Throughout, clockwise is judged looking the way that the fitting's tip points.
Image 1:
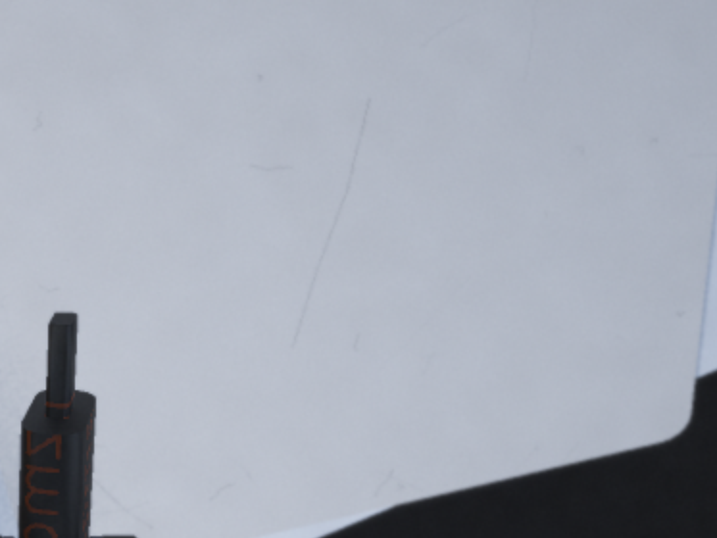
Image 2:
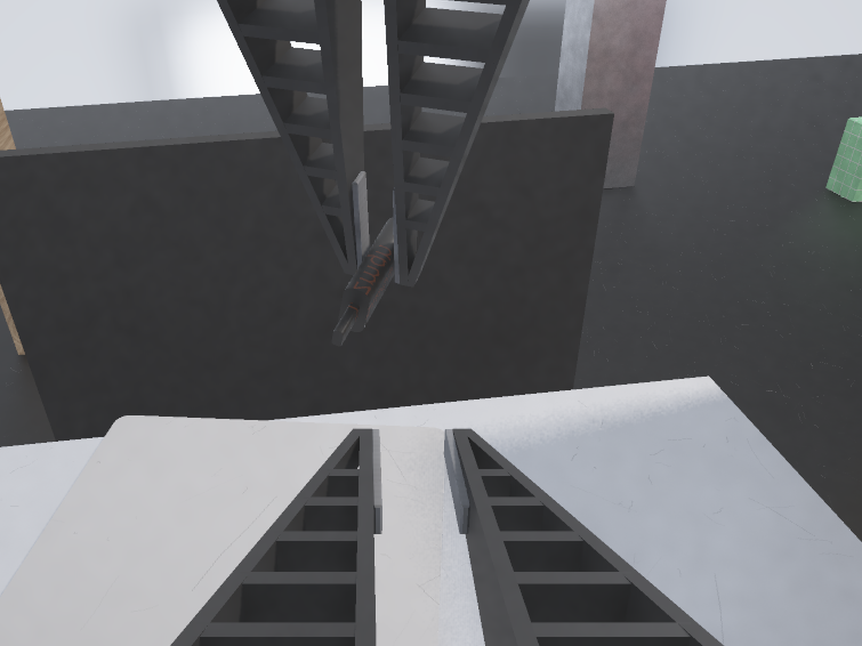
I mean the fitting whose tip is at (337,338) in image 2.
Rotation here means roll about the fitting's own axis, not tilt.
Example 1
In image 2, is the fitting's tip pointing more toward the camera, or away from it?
Toward
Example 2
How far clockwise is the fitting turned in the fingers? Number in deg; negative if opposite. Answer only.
-13
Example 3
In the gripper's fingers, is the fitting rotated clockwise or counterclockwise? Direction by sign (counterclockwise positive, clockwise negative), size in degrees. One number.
13
